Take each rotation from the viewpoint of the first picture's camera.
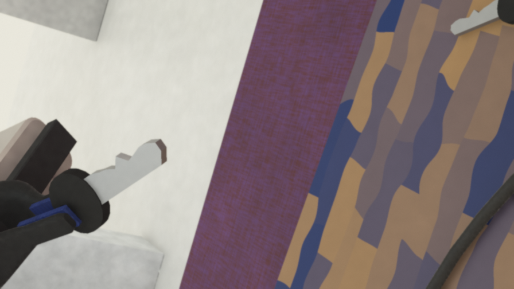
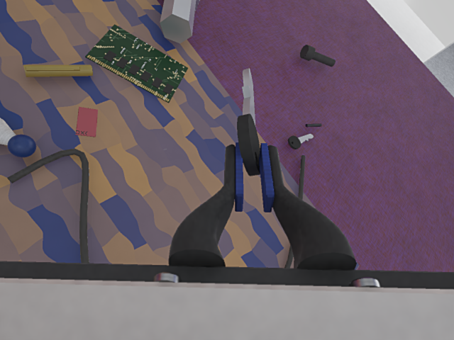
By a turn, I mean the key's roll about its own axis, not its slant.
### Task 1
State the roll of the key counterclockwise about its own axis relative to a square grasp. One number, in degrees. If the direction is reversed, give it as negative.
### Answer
-18
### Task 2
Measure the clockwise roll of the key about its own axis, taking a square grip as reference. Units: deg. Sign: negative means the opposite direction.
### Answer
18
